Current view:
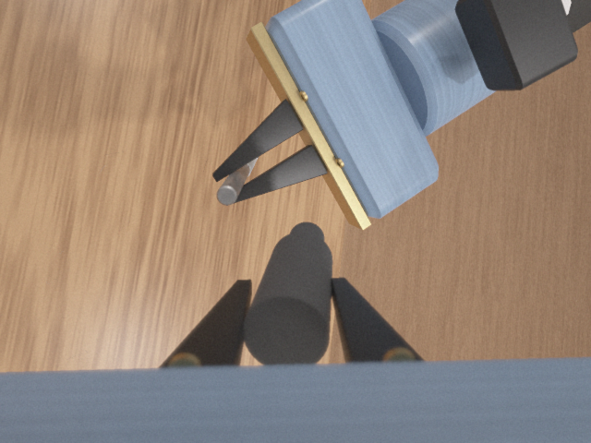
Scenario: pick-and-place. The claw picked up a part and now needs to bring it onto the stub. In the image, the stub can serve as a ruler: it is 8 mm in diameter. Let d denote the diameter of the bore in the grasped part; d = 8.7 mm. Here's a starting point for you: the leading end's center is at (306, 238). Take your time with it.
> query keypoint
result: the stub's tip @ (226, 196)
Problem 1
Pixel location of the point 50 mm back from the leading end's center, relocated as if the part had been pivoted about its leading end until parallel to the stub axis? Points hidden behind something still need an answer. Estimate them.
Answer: (315, 301)

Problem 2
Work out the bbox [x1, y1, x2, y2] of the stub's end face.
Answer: [217, 188, 234, 204]

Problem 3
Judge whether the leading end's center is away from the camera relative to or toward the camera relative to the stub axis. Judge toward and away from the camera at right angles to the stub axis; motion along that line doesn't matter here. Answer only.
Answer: Away

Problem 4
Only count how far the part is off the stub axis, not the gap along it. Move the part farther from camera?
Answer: No

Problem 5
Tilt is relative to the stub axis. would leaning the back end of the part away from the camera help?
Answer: no

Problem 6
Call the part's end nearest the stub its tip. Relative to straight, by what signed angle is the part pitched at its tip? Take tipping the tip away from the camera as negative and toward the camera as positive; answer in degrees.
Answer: +2°

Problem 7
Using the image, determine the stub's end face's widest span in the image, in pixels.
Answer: 17 px

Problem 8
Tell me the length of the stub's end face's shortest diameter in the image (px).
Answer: 16 px

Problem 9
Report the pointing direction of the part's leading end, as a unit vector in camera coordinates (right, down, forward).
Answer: [0.09, -0.30, 0.95]

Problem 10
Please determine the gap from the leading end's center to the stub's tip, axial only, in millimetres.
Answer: 7.0 mm

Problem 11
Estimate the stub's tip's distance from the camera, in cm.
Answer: 16.0 cm

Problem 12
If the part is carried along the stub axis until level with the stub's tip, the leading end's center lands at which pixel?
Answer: (306, 232)

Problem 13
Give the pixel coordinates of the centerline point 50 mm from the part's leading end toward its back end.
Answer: (292, 304)

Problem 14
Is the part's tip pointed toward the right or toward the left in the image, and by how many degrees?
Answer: Toward the right, 7°

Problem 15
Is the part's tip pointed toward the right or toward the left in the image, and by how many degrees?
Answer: Toward the right, 7°
